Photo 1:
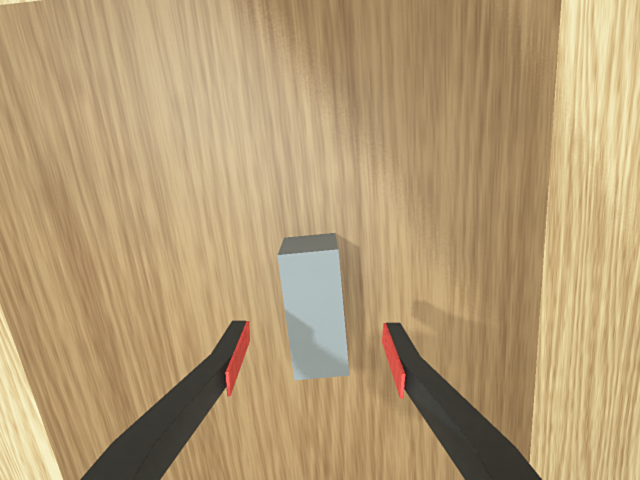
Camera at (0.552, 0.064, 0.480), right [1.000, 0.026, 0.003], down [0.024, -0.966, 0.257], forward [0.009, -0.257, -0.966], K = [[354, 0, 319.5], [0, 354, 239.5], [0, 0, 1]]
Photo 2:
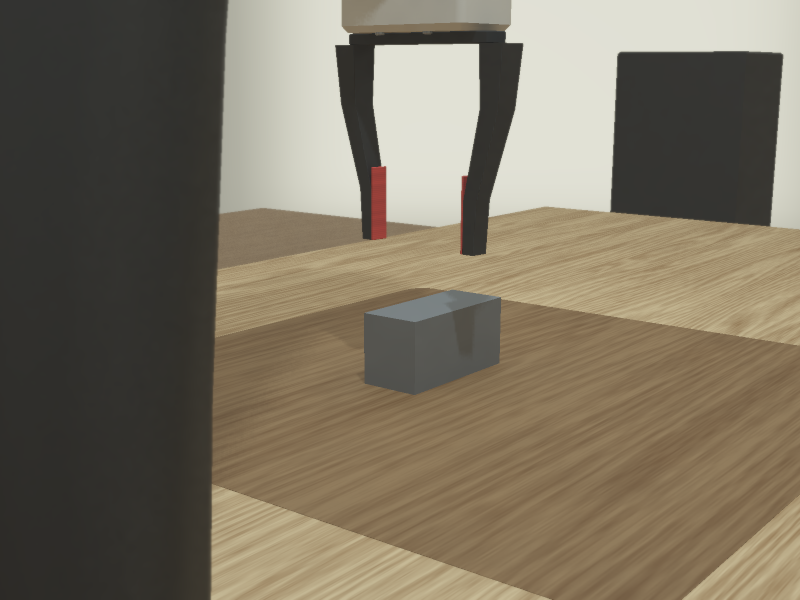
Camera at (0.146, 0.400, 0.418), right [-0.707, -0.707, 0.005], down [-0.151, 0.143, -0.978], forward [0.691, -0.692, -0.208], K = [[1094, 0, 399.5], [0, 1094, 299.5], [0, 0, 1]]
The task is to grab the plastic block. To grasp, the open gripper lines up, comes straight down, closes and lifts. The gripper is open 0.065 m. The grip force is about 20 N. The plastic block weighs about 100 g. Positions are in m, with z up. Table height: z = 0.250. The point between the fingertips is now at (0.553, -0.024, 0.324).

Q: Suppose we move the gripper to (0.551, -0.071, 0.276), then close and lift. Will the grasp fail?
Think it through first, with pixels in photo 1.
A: Open fingertips: (261, 358) and (361, 359)
Their height above the table: 0.026 m
Way in: clear.
The fingers overlap it by 0.014 m from their tips.
Width at the pads: 0.034 m
Once gripped, the pads press on it head-on.
Weight: about 100 g
Center of mass: (315, 303), 0.038 m horizontally from the middle of where it's gripped
The pads can hold that.
Answer: No
